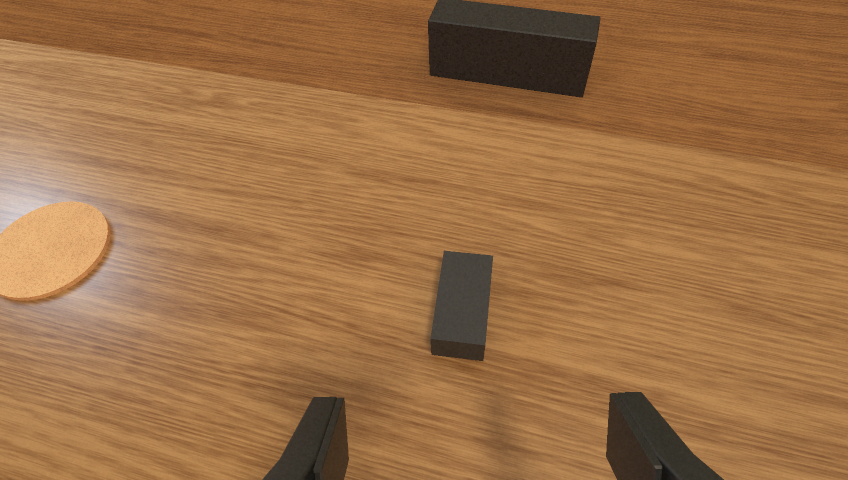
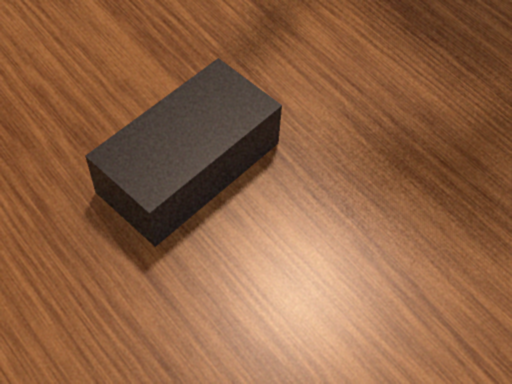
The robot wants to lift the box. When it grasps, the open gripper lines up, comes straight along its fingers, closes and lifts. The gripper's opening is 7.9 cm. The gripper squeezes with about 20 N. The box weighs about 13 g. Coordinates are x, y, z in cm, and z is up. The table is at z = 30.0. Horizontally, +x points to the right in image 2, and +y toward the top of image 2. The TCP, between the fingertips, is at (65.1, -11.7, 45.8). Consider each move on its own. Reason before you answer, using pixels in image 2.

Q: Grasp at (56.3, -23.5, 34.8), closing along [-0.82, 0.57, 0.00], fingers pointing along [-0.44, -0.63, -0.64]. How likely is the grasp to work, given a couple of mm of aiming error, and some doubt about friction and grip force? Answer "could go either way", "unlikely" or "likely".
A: Open fingertips: (45, 74) and (238, 191)
Their height above the table: 4.8 cm
Way in: clear.
Between the pads: nothing. They close 2.1 cm to the side of it.
Answer: unlikely

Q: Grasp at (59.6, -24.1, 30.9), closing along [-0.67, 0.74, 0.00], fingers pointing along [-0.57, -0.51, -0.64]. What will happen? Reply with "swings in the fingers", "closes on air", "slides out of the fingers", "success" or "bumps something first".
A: Open fingertips: (169, 145) and (316, 288)
Their height above the table: 0.9 cm
Way in: a finger hits the box at (230, 73).
Answer: bumps something first
